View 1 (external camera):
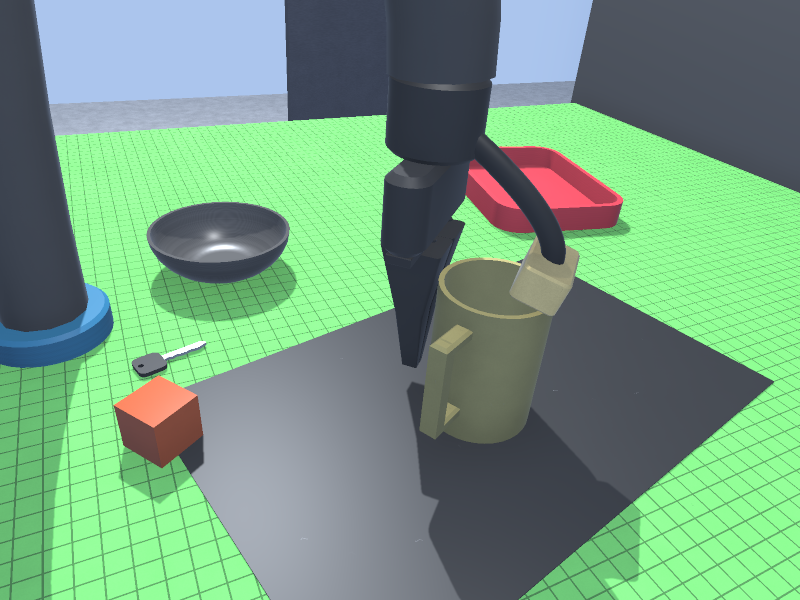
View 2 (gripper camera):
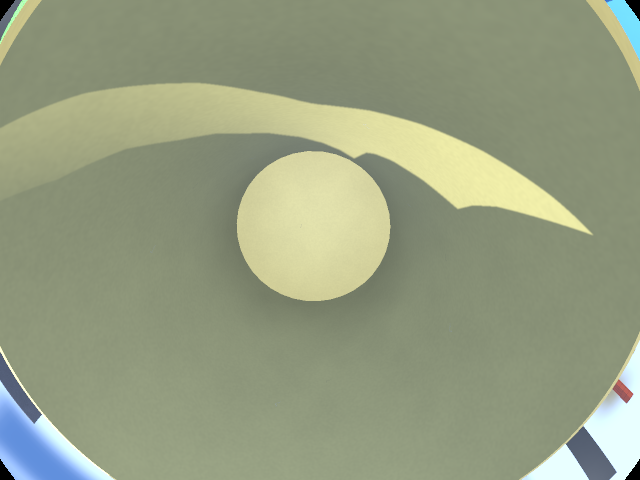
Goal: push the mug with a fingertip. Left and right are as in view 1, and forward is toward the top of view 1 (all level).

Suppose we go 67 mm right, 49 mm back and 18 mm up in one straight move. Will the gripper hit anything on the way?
Yes.
